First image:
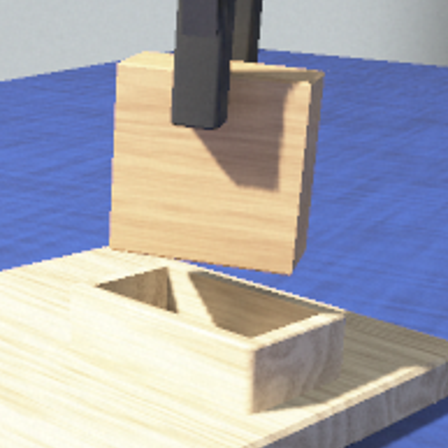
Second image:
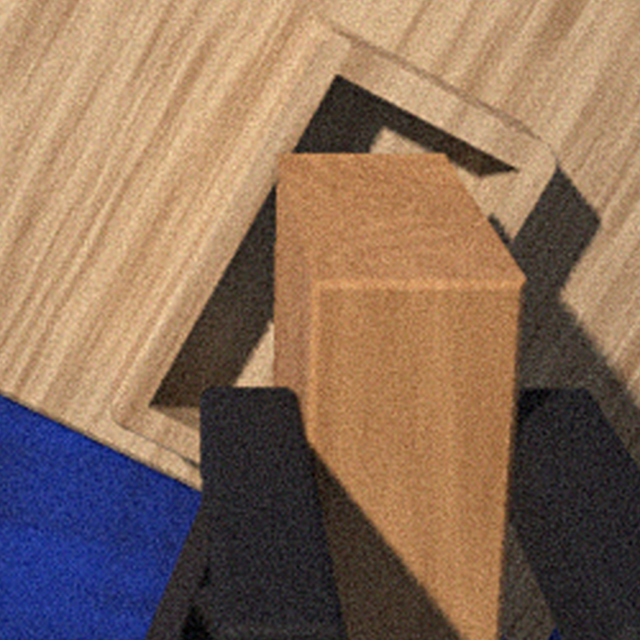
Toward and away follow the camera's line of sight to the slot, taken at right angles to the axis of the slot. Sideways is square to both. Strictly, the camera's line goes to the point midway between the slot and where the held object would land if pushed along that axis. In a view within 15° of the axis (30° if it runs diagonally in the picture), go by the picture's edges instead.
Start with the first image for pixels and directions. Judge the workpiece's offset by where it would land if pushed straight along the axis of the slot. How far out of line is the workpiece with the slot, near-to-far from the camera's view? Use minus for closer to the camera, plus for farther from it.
+1.0 mm

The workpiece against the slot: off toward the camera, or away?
away

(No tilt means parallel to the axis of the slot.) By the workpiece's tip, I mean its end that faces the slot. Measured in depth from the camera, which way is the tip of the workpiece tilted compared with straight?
Away from the camera

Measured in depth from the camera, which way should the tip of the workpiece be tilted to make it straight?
Toward the camera

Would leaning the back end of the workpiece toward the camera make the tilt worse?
Yes

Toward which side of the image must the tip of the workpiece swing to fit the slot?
Right

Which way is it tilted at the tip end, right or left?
left

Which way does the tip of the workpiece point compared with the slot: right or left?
Left
